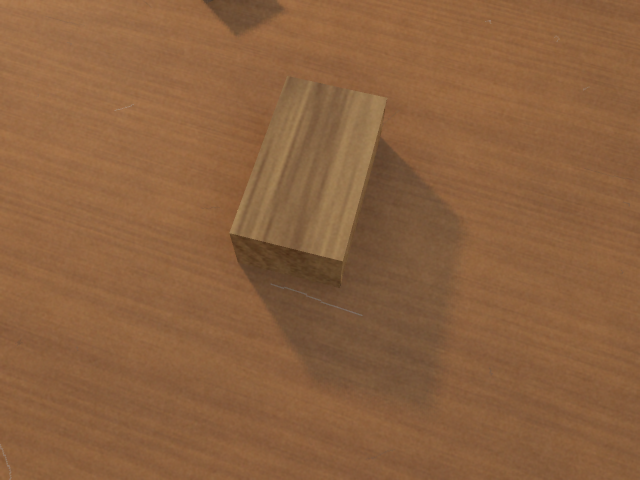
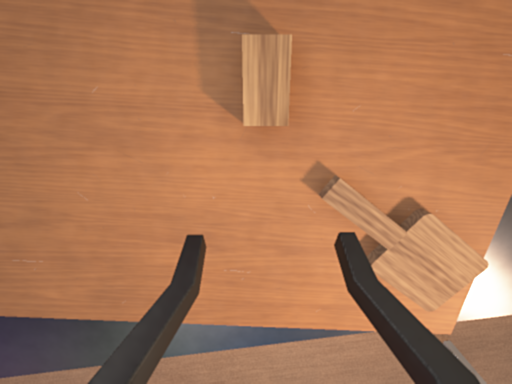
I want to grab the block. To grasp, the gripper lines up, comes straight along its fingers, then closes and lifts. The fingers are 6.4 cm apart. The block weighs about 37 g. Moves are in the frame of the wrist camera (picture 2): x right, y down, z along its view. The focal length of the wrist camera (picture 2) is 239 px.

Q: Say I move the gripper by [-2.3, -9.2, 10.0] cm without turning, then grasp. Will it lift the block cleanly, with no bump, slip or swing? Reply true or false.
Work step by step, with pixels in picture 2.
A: Open fingertips: [203, 117] and [273, 116]
Their height above the table: 0.6 cm
Way in: a finger hits the block at [285, 125].
Answer: false

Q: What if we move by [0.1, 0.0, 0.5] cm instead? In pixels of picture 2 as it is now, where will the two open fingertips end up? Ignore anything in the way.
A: [210, 239] and [335, 237]

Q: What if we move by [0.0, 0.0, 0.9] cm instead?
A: [208, 237] and [330, 235]

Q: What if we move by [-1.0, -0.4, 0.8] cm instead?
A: [189, 231] and [312, 229]

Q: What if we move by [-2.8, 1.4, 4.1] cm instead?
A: [176, 249] and [273, 247]

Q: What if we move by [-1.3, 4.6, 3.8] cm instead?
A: [197, 300] and [296, 298]

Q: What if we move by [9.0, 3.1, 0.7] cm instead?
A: [381, 298] and [504, 296]

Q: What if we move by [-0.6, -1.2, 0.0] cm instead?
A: [192, 217] and [323, 215]
